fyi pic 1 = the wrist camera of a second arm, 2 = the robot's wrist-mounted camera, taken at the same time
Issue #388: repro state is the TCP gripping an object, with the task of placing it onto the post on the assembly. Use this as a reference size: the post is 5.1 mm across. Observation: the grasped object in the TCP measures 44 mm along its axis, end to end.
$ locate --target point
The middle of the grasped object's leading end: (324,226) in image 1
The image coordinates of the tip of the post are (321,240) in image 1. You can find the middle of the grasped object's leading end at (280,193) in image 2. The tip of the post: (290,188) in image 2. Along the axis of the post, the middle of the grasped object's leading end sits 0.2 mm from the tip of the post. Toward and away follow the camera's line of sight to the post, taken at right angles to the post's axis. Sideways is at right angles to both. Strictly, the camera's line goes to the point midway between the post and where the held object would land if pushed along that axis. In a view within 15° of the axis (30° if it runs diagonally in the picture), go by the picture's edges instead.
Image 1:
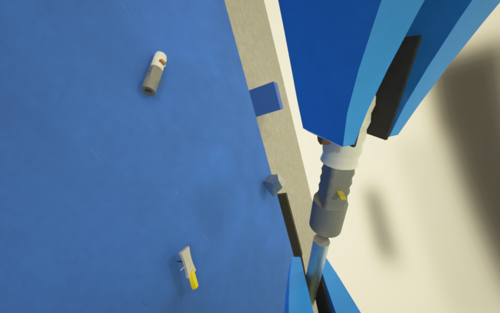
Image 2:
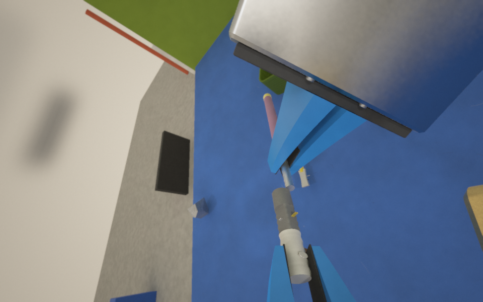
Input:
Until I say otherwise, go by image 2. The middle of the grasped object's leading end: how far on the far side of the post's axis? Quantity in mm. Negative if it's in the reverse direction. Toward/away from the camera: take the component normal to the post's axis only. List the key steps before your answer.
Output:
Image 2: leading end at (280,193), post at (290,188)
Image 1: leading end at (324,226), post at (321,240)
Let g be the gap along the axis, d the offset away from image 2's camera, and s the offset to the right in image 2
s ≈ -5.8 mm
In image 2 it looks 1.8 mm out along the axis: 0.75 g + 0.66 d + 0.02 s = 1.8
In image 1 it looks -0.1 mm across the axis (right is positive): -0.92 d - 0.4 s = -0.1
Solving: g = 0.2 mm, d = 2.6 mm
=> 2.6

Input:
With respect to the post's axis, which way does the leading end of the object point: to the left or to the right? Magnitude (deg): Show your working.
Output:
Leading end at (280,193)
30 mm back along its center line: (291,243)
If it were straight, that would be at (290,243)
The difference has a component of 1.0 px to the right
At about 2.21 px/mm, that's 1.0 / 2.21 = 0.5 mm
Its back end leans asin(0.5 / 30) = 1° that way, so its leading end points to the left
=> 1 deg left

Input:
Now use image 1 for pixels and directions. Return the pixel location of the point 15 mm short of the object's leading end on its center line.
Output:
(332,191)

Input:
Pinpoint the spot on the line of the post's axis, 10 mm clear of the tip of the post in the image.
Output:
(327,216)

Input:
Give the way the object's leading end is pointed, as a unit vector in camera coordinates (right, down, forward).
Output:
[0.01, 0.89, 0.46]

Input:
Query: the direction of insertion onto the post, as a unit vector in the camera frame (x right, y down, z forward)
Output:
[0.00, 0.89, 0.45]

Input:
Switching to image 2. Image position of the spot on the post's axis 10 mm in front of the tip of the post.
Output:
(293,202)

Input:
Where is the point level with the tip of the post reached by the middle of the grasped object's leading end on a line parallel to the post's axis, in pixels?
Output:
(280,193)

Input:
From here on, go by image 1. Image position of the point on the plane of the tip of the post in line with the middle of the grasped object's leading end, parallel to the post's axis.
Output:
(324,226)

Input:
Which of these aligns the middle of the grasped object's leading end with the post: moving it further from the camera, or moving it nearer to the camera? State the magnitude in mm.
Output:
6.4 mm nearer

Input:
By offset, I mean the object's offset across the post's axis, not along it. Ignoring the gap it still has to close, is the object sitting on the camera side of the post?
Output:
No
